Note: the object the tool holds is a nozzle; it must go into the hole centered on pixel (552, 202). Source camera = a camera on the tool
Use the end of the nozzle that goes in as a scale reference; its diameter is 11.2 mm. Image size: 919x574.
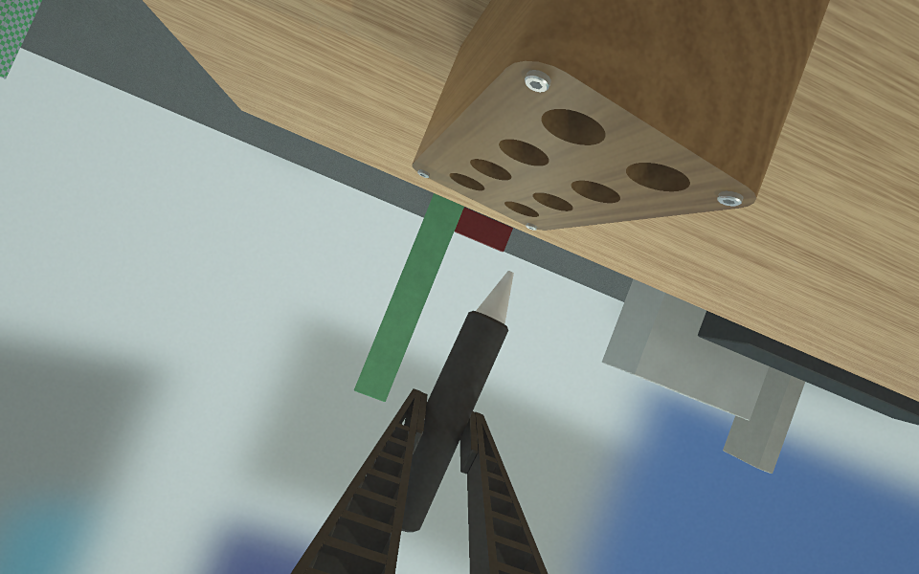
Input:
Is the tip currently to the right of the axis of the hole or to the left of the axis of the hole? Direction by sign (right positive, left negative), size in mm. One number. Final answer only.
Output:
-4.3

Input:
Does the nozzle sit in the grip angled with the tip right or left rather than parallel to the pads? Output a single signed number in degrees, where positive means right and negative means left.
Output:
4

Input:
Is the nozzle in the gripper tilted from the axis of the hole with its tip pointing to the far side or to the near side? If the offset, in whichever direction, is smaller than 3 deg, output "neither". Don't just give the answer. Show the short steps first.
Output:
If it were straight, the nozzle would be seen about 83° from end-on
It's seen about 77° from end-on
Its back end leans 83 - 77 = 6° to the near side, so its tip points to the far side
Answer: far side

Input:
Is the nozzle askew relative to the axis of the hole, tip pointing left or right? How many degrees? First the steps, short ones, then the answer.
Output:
Tip at (510, 272)
50 mm back along its center line: (449, 406)
If it were straight, that would be at (457, 407)
The difference has a component of 7.0 px left
At about 2.99 px/mm, that's 7.0 / 2.99 = 2.3 mm
Its back end leans asin(2.3 / 50) = 3° that way, so its tip points right
Answer: right, 3 deg

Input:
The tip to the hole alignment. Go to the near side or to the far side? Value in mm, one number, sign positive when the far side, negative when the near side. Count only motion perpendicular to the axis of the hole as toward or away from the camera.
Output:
-13.7

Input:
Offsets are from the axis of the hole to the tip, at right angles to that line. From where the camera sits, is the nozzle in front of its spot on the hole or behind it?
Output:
behind

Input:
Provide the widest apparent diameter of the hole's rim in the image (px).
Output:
43 px

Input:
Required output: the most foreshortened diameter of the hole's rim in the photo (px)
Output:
13 px

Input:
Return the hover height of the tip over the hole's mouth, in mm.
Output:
23.8 mm

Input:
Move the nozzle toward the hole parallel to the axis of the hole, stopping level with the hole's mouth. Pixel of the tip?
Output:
(535, 208)
